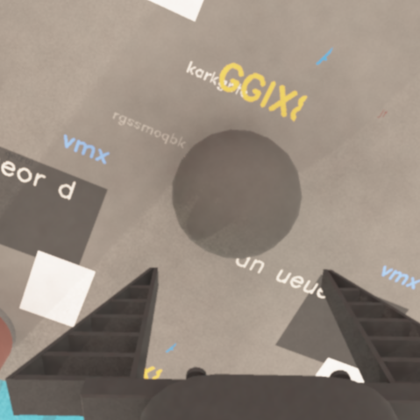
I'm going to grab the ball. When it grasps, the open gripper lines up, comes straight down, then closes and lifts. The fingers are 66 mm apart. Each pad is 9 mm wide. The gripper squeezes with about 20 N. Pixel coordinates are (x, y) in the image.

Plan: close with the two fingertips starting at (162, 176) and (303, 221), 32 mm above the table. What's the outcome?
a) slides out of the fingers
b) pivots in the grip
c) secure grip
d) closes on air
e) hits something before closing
c
